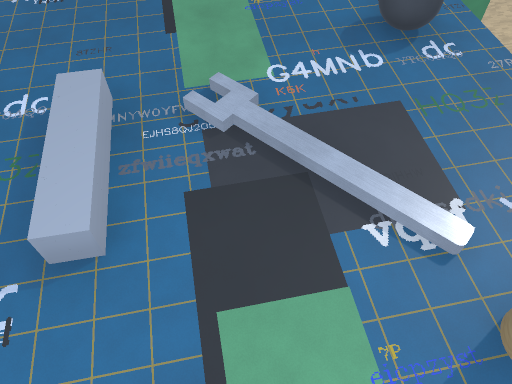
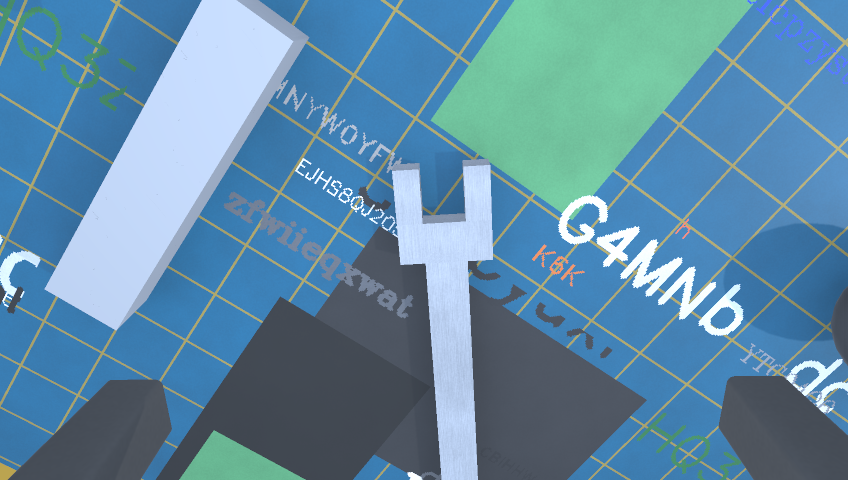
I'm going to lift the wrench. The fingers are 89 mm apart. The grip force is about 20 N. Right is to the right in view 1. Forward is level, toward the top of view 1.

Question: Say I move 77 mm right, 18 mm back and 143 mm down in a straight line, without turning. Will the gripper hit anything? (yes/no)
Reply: no
